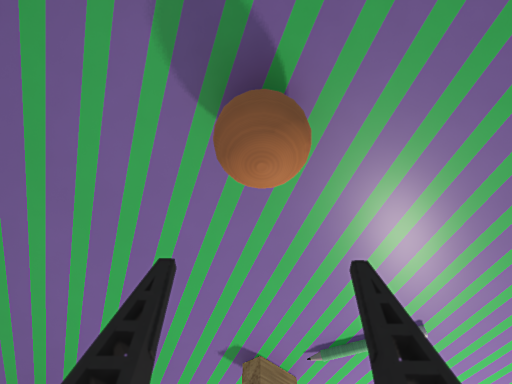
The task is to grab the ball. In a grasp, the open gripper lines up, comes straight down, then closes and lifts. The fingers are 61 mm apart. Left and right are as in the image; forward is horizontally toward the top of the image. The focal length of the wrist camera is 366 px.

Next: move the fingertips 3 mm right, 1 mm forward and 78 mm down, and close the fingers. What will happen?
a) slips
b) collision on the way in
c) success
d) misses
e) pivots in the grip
c

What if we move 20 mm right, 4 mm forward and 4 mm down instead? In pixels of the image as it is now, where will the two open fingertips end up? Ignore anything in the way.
(234, 248) and (408, 250)

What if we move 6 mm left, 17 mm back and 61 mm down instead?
(191, 192) and (310, 192)

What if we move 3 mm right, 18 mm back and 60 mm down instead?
(209, 196) and (329, 197)
